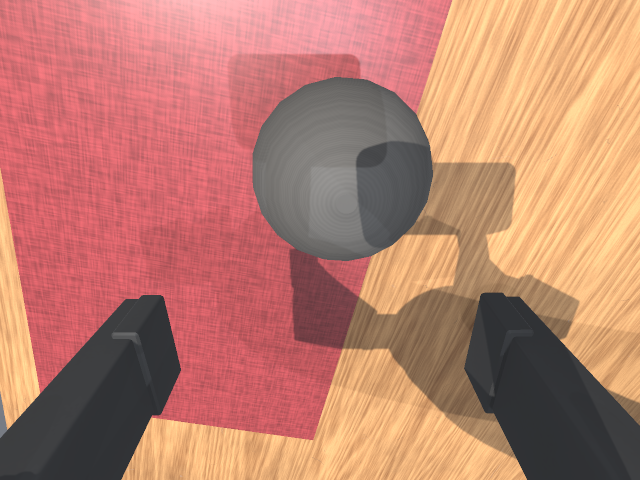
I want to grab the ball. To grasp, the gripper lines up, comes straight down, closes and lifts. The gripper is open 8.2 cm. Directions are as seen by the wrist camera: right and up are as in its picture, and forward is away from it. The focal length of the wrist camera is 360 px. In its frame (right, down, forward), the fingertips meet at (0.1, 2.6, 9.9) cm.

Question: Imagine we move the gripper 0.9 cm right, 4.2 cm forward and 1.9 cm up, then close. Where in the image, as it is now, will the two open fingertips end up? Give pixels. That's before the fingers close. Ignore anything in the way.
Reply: (239, 257) and (448, 255)

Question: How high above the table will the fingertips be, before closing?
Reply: 5.9 cm

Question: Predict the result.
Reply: It slips out of the fingers as they lift.

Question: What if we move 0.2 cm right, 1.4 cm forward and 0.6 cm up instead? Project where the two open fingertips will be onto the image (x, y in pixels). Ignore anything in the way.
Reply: (198, 303) and (459, 301)

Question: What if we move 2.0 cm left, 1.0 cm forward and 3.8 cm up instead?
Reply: (121, 202) and (390, 200)

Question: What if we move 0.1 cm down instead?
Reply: (173, 339) and (471, 337)

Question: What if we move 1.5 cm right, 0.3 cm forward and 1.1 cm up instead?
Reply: (230, 293) and (518, 291)

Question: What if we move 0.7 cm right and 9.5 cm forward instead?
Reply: (258, 288) and (410, 287)

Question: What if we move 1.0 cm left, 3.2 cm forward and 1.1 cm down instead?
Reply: (182, 340) and (407, 339)

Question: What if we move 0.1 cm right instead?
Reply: (178, 334) and (476, 332)

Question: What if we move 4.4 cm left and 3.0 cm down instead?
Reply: (15, 441) and (312, 440)
